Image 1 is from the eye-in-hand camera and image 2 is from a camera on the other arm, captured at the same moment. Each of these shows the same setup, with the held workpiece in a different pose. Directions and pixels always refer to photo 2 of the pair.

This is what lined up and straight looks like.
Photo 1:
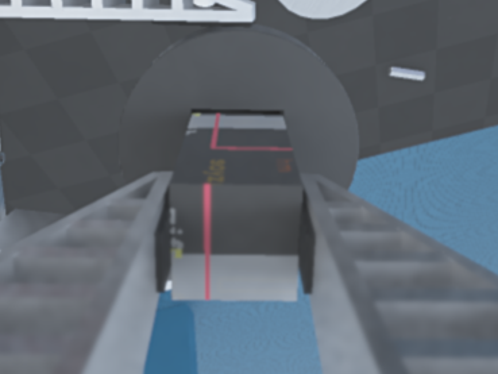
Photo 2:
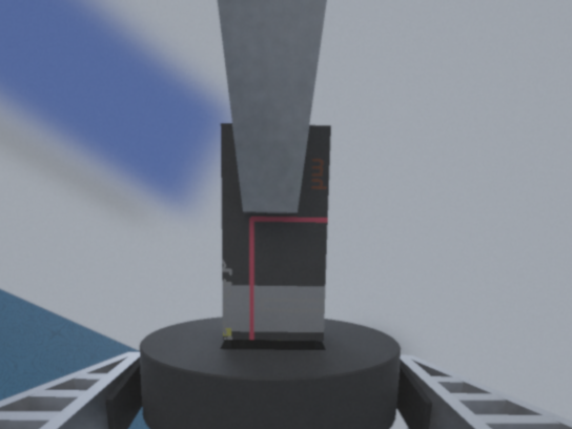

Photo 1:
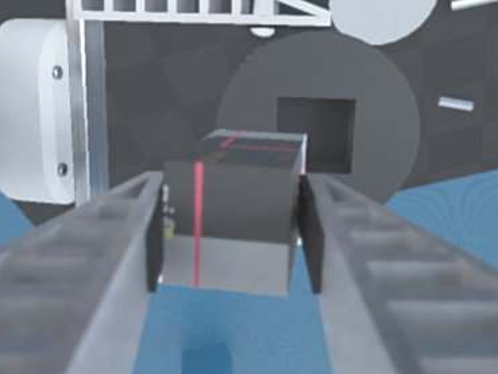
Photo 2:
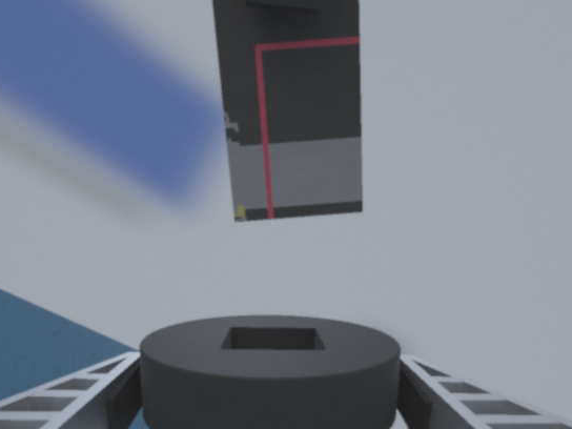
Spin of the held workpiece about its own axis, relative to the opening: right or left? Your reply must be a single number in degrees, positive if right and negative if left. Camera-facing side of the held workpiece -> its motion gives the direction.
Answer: 0
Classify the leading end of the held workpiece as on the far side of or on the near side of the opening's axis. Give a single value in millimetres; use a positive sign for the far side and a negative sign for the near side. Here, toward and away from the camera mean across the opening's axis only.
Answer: -16.1
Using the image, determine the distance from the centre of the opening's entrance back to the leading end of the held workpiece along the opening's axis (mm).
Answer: 30.6 mm

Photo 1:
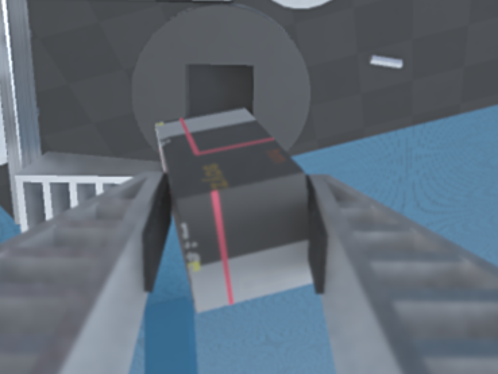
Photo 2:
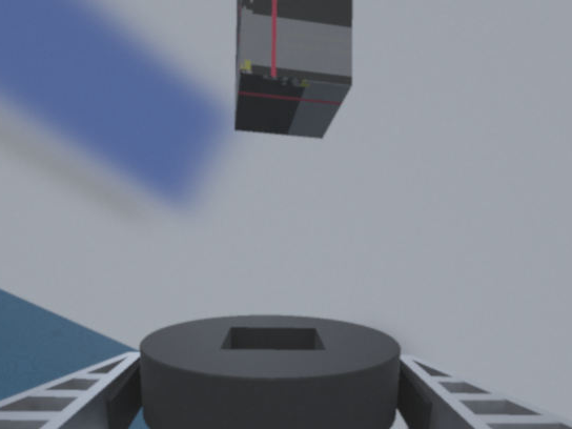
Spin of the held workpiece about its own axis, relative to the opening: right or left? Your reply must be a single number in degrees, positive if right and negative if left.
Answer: 8
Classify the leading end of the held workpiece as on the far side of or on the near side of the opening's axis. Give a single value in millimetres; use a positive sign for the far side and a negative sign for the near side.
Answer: -1.4
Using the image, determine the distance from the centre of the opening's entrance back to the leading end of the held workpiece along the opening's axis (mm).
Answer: 55.5 mm

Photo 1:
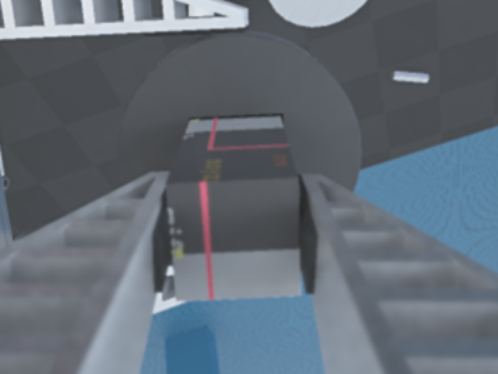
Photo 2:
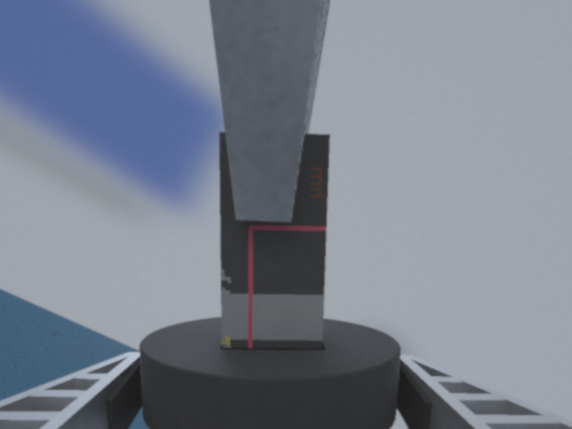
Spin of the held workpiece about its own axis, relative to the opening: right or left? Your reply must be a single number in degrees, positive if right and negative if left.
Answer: 0
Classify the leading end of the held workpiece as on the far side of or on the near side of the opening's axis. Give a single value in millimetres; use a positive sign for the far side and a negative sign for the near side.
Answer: -0.2
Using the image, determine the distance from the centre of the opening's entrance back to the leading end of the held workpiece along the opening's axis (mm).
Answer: 0.2 mm
